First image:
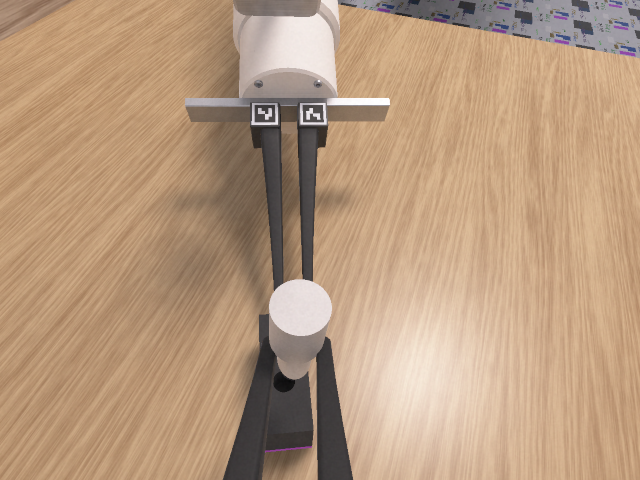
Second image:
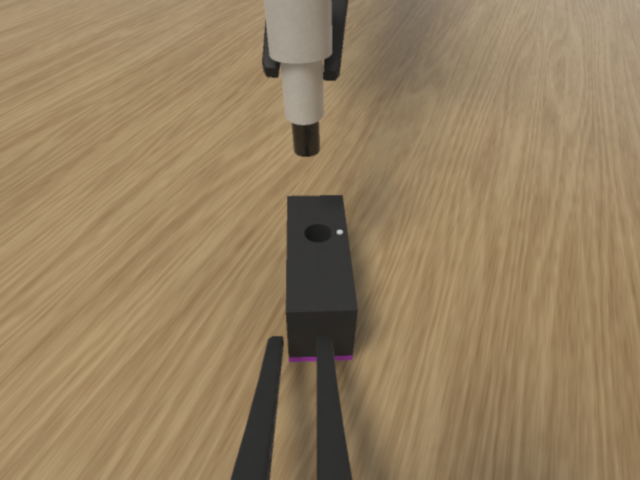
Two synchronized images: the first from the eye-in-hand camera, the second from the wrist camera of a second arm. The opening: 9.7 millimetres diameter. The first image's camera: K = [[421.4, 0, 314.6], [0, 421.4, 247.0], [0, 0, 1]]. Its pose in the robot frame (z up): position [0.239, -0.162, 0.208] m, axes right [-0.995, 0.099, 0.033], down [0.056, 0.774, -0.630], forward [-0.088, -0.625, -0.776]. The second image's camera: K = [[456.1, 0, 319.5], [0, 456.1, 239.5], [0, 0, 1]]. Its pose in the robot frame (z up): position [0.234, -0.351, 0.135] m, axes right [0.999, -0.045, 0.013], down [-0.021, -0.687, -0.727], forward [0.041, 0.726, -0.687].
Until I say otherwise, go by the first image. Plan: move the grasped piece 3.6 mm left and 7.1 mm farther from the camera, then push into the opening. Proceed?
No. Tilt the grasped piece's rear end 3° left and 4° farther from the camera, pivoting on its bottom. Then make that move, and push it straight in.
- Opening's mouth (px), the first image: (284, 381)
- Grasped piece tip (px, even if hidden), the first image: (292, 369)
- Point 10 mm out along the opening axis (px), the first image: (283, 372)
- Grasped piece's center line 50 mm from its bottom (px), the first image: (300, 308)
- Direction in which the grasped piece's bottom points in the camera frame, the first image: [-0.09, 0.57, 0.81]
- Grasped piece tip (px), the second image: (307, 150)
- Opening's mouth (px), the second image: (318, 233)
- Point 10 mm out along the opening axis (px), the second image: (318, 211)
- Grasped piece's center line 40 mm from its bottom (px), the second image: (298, 14)
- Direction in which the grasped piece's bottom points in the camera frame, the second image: [0.04, 0.77, 0.63]
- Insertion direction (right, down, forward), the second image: [-0.01, 0.73, 0.69]
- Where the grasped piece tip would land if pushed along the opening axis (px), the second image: (307, 219)
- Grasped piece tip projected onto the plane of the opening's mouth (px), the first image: (293, 396)

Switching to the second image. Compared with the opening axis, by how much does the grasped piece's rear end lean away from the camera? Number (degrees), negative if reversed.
4

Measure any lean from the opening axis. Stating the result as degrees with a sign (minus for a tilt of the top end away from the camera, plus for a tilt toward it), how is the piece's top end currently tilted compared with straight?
-4°
